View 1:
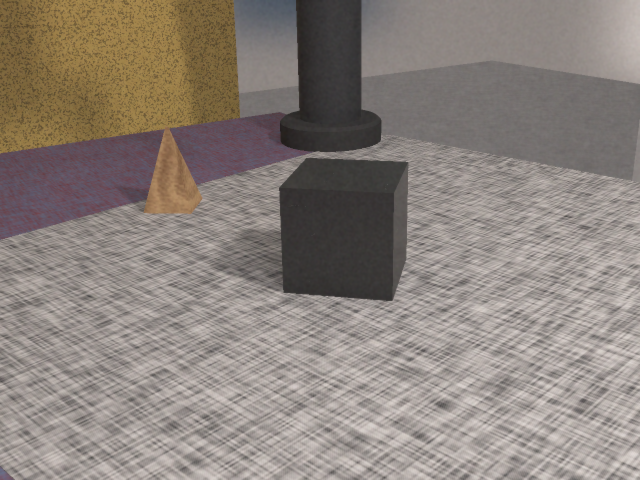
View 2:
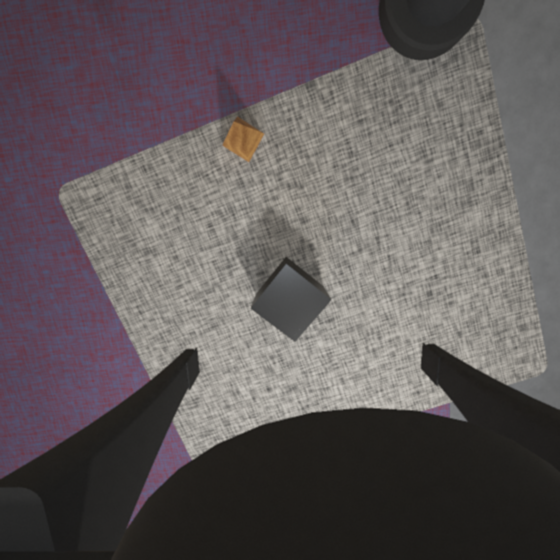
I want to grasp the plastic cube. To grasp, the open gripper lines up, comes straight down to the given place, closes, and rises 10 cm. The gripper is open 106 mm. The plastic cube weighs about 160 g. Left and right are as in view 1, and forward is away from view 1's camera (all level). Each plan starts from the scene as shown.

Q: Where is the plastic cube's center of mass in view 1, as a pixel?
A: [347, 225]

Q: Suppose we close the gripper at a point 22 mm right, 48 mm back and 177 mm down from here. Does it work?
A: No.

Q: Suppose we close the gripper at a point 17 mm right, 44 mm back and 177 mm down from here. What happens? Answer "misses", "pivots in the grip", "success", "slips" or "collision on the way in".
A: slips
